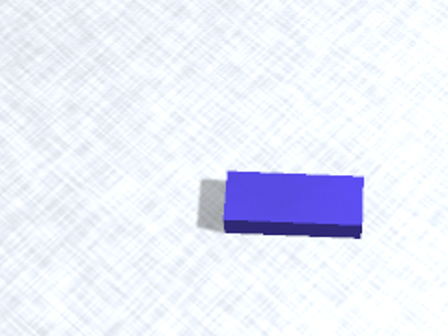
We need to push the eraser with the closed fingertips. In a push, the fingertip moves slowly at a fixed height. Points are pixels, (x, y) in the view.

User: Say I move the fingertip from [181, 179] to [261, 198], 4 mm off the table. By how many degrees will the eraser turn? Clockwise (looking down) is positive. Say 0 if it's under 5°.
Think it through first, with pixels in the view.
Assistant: In the view, it goes mostly right.
The center of mass is at [294, 204].
The push's line passes through the center of mass.
Pushing right, through the center of mass, slides it with almost no turn.
Answer: 0
